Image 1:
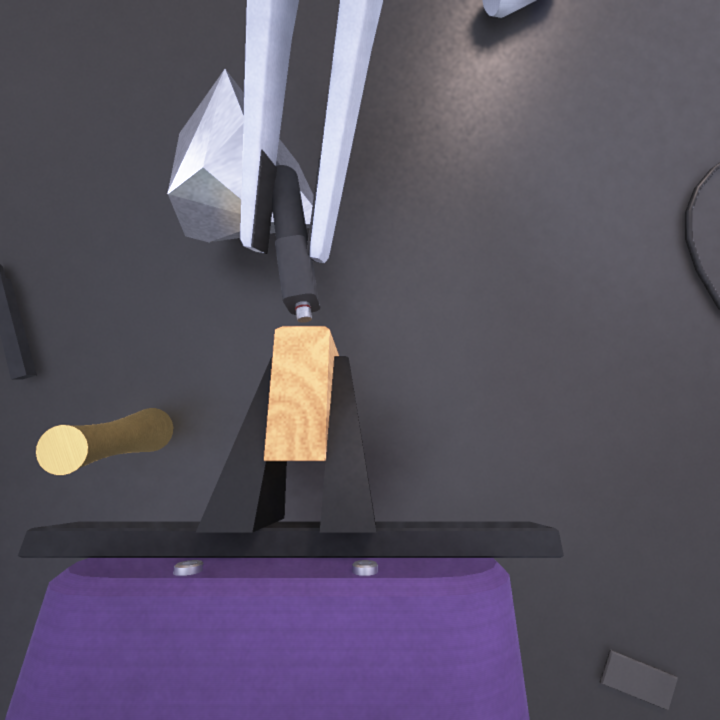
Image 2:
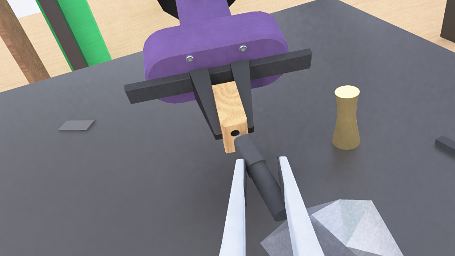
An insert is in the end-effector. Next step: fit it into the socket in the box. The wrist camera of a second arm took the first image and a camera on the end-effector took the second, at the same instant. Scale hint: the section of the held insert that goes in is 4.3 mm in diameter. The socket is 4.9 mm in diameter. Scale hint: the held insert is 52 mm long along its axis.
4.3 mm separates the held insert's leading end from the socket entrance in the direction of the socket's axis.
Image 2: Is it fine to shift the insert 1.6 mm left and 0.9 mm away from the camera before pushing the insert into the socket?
Not yet. Tilt the insert's back end 11° left, pivoting on its tip. Then make that move, and slide it straight in.
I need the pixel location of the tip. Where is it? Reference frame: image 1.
(304, 319)
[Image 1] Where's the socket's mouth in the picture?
(309, 334)
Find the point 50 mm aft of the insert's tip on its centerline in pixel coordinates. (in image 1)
(283, 181)
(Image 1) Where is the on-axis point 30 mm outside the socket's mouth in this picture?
(314, 245)
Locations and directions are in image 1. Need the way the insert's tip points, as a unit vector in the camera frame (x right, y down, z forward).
[0.19, 0.95, -0.24]
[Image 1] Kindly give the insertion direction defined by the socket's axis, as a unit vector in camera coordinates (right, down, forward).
[0.00, 0.97, -0.26]
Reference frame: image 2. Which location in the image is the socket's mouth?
(235, 133)
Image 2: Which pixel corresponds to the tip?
(239, 137)
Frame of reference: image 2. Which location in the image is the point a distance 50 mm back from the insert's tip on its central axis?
(282, 211)
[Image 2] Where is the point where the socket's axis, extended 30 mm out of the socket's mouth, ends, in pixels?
(246, 176)
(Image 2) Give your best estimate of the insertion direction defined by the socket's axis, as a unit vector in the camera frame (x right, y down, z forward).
[-0.18, -0.71, 0.68]
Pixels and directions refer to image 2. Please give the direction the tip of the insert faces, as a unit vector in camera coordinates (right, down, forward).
[-0.36, -0.65, 0.67]
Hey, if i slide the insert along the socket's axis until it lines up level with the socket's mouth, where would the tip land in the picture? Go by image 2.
(237, 131)
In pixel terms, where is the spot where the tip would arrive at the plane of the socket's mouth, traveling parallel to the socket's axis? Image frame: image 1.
(303, 333)
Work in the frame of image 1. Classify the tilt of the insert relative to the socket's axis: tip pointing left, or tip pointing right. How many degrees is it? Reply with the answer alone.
right, 11°
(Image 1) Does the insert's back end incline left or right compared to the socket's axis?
left
